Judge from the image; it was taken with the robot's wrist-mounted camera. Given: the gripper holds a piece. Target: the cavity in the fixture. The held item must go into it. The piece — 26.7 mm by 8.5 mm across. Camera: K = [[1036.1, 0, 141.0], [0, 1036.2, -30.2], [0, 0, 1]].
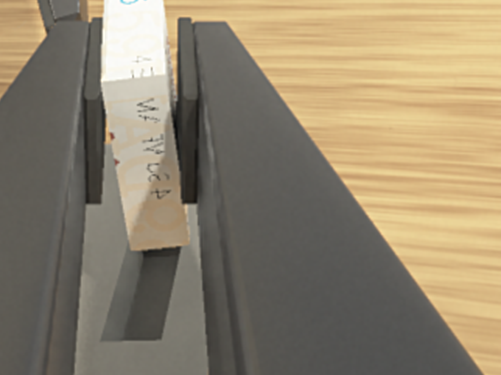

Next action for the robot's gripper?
Tilt the piece's tail end 4° to the left and 3° further from the camera, pivoting on its leading end. Turn it 11° clockwise, as seen from its tail end. Shift the piece 5 mm to the left and 1 mm nearer to the camera. Then guide it straight in.
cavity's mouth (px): (146,275)
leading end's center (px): (158,192)
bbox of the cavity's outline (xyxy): [99, 218, 187, 341]
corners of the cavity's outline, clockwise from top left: (134,221), (187,218), (161,340), (99,341)
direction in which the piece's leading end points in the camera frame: [0.13, 0.89, 0.44]
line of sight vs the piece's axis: 52°
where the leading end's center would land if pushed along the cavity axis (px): (176,262)
